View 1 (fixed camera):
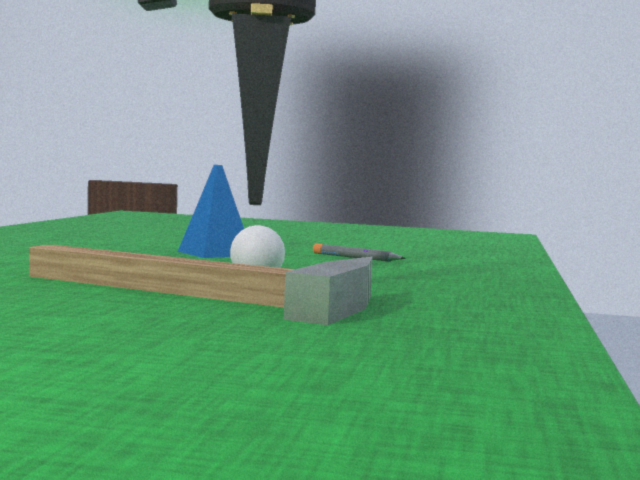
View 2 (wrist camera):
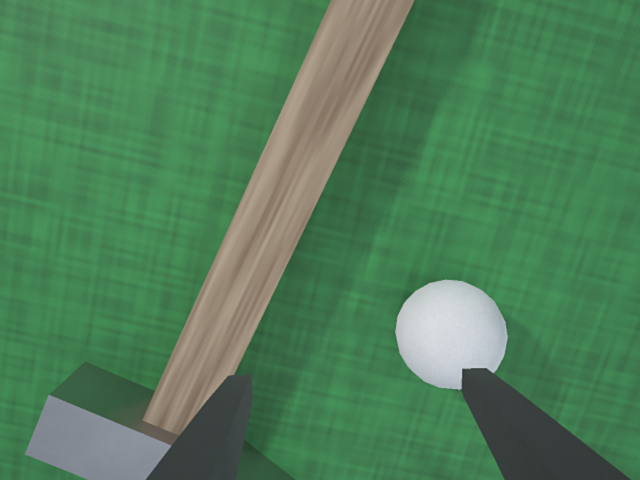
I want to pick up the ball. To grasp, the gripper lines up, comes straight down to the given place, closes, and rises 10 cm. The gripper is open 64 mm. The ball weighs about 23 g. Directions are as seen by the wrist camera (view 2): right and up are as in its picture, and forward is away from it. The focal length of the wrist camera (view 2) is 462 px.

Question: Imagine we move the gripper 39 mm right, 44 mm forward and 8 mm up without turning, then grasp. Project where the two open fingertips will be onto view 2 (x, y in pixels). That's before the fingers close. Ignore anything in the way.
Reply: (366, 331) and (526, 327)

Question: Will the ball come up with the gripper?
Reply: Yes
